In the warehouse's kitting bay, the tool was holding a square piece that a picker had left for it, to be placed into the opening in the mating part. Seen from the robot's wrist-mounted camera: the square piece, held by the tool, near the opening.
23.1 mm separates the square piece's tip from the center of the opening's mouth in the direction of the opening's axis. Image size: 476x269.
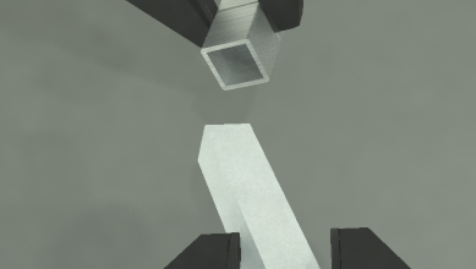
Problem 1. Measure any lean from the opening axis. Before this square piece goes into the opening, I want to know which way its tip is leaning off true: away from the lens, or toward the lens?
Away from the lens
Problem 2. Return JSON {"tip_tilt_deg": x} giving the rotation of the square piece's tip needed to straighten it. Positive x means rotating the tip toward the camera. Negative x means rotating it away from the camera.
{"tip_tilt_deg": 11}
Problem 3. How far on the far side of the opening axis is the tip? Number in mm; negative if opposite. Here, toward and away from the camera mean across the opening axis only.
+4
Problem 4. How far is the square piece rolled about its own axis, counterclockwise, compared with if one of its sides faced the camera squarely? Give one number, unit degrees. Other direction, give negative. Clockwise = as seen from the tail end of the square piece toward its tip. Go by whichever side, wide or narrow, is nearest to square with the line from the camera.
-28
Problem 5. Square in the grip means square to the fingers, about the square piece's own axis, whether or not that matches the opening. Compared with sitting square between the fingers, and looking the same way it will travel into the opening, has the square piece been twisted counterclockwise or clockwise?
clockwise
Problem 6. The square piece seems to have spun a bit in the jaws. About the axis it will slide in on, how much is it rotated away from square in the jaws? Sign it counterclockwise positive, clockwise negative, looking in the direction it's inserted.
-19°
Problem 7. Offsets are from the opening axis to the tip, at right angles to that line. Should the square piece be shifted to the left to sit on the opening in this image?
Yes
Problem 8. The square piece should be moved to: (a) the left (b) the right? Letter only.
a
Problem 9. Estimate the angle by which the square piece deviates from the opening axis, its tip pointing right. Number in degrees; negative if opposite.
-28
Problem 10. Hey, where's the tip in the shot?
[223, 142]
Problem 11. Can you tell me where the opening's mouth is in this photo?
[235, 65]
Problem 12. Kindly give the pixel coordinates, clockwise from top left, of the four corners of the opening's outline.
[206, 52], [245, 43], [264, 78], [225, 86]
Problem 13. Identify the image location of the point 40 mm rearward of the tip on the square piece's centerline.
[277, 265]
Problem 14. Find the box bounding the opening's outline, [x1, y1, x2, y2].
[206, 43, 264, 86]
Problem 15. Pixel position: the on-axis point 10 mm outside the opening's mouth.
[226, 90]
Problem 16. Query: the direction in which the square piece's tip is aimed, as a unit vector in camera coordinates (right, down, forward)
[-0.37, -0.71, 0.60]
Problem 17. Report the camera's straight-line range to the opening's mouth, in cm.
18.7 cm
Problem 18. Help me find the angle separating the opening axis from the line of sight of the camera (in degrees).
41°
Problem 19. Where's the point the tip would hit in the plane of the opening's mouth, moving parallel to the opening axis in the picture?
[243, 81]
